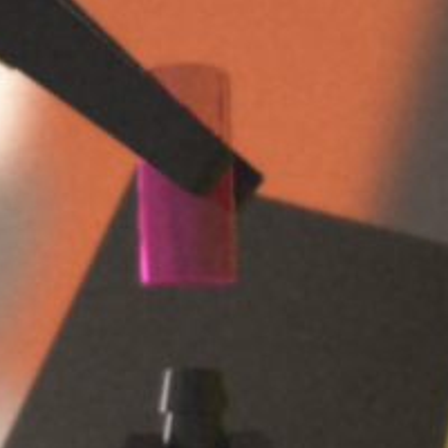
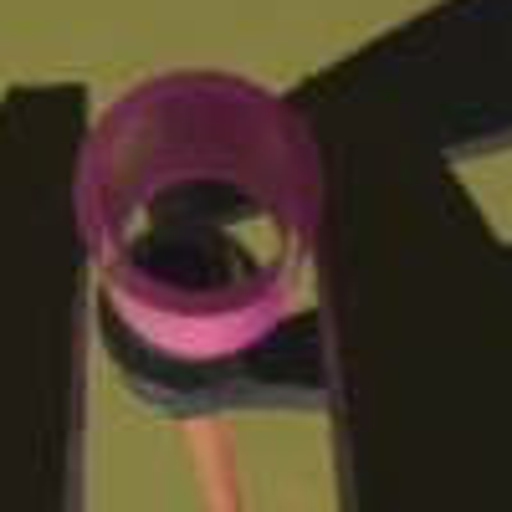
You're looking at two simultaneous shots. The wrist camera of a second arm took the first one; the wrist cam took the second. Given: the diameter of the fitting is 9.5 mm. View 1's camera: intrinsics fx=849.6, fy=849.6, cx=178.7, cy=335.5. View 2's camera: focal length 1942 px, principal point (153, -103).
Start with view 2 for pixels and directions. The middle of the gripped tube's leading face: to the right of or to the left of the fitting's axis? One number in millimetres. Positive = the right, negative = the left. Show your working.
Leading end at (201, 255), fitting at (179, 276)
Gap along the axis ≈ 11.4 mm
Pushed straight on, it lands at (201, 274)
Its miss has a component of 22.7 px to the right
Scale that way ≈ 14.62 px/mm
Offset = 22.7 / 14.62 = 1.6 mm
Answer: +1.6

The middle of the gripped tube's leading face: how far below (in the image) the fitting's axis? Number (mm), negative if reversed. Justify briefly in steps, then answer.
Leading end at (201, 255), fitting at (179, 276)
Gap along the axis ≈ 11.4 mm
Pushed straight on, it lands at (201, 274)
Its miss has a component of 2.0 px toward the top of the picture
Scale that way ≈ 14.8 px/mm
Offset = 2.0 / 14.8 = 0.1 mm
Answer: -0.1
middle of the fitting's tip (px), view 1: (194, 369)
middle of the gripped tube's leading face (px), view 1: (188, 282)
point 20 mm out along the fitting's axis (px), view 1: (190, 218)
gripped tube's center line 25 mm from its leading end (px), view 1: (183, 93)
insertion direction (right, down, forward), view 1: [0.03, 1.00, -0.01]
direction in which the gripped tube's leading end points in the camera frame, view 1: [0.03, 1.00, -0.01]
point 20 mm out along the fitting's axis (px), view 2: (174, 240)
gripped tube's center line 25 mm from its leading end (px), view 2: (199, 196)
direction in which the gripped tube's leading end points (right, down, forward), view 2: [0.03, 0.29, 0.96]
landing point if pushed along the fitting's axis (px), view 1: (191, 369)
